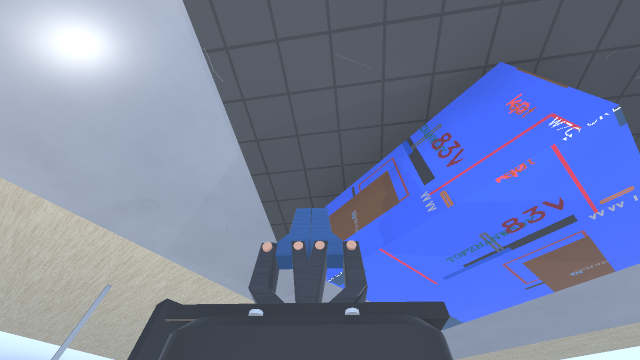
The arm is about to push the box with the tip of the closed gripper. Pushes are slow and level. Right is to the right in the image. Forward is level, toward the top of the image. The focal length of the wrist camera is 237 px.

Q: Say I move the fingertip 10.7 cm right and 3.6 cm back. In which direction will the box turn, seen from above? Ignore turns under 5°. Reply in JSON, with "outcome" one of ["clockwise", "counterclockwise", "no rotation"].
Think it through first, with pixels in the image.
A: The push goes from [312, 215] to [469, 252].
In the image, it goes mostly right.
The center of mass is at [462, 223]. Projected to the push's height, it's at [481, 254].
The push's line passes through the center of mass.
Pushing right, through the center of mass, slides it with almost no turn.
Answer: {"outcome": "no rotation"}
